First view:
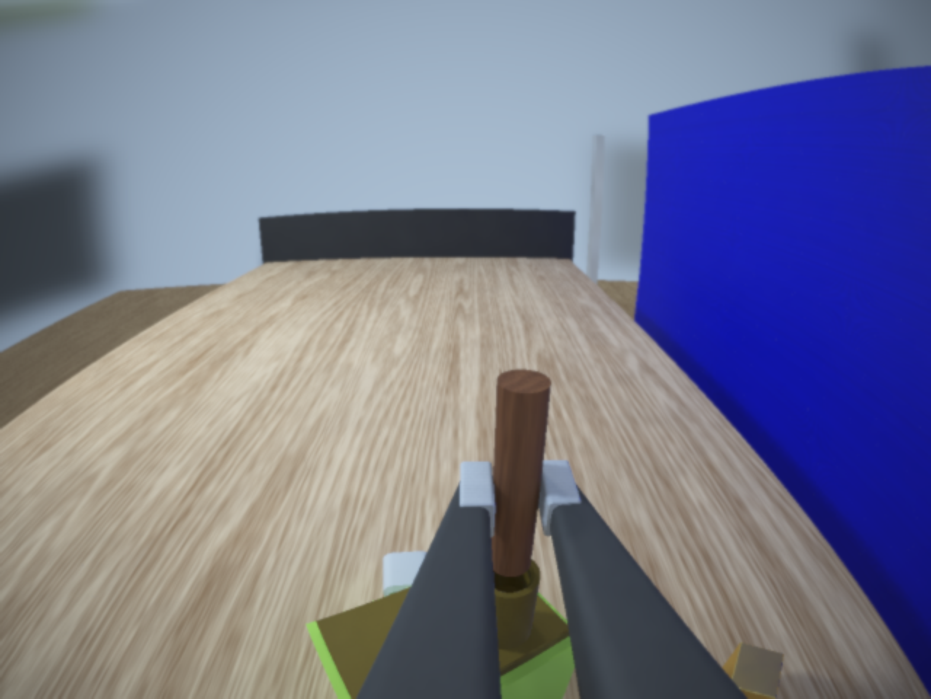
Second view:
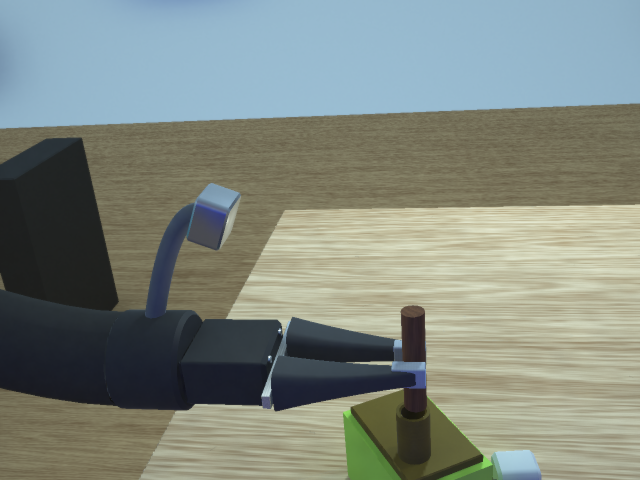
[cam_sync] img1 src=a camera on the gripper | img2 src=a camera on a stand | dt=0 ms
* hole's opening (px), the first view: (509, 573)
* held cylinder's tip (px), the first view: (510, 561)
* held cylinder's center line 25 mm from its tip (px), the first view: (514, 512)
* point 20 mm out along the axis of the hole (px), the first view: (512, 537)
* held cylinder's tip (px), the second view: (415, 405)
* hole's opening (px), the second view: (412, 410)
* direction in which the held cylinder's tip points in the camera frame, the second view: [0.08, 0.91, 0.41]
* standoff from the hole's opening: 5 mm
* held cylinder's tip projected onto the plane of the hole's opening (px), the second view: (415, 411)
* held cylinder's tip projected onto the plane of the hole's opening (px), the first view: (509, 569)

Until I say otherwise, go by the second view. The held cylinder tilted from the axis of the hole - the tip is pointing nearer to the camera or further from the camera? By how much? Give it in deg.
0 deg
